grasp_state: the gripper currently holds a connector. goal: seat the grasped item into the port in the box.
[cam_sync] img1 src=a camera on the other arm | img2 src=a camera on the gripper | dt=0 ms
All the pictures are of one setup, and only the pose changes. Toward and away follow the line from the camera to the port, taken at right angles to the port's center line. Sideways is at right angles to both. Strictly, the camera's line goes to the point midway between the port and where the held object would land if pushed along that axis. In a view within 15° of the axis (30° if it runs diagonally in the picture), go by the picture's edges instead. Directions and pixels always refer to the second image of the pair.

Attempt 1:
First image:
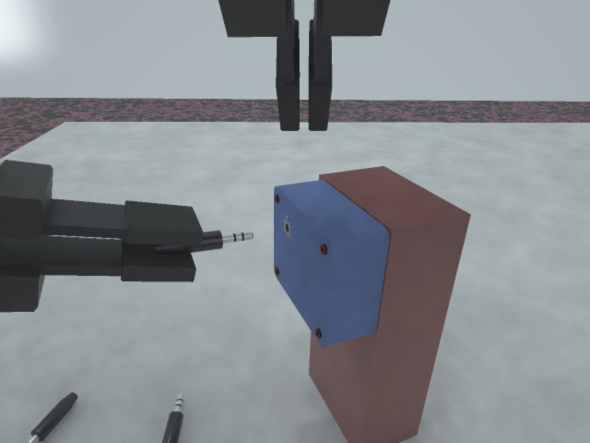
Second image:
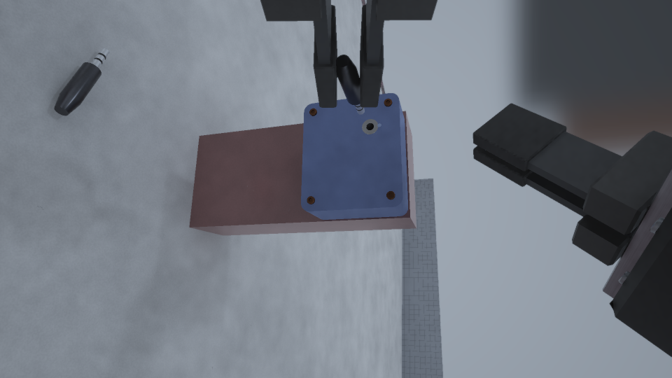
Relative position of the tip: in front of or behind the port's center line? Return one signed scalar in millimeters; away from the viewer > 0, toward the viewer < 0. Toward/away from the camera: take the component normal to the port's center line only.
1
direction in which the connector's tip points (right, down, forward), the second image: [0.22, 0.25, 0.94]

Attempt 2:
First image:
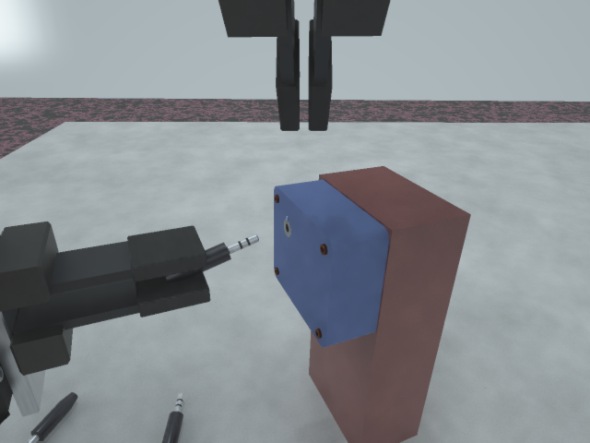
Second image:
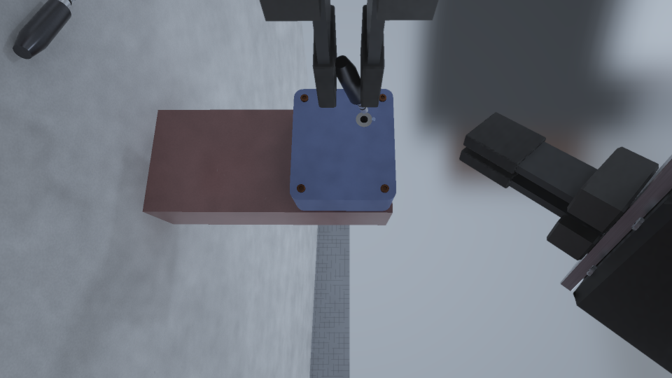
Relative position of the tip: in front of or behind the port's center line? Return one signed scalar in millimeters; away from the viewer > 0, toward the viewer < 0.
-3
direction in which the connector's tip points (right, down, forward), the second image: [0.27, 0.24, 0.93]
